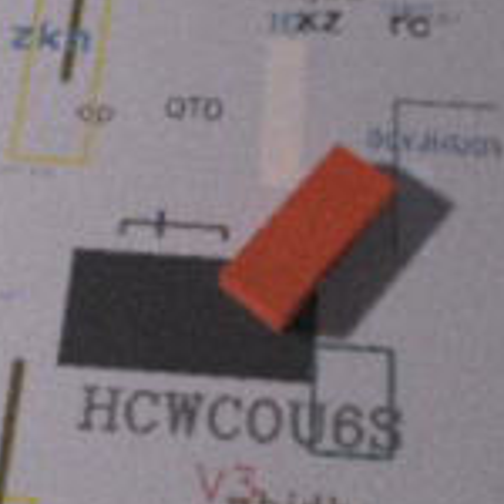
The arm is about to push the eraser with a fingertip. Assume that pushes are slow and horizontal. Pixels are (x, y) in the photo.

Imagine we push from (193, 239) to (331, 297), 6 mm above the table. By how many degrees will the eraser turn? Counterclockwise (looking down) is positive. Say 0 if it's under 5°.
62
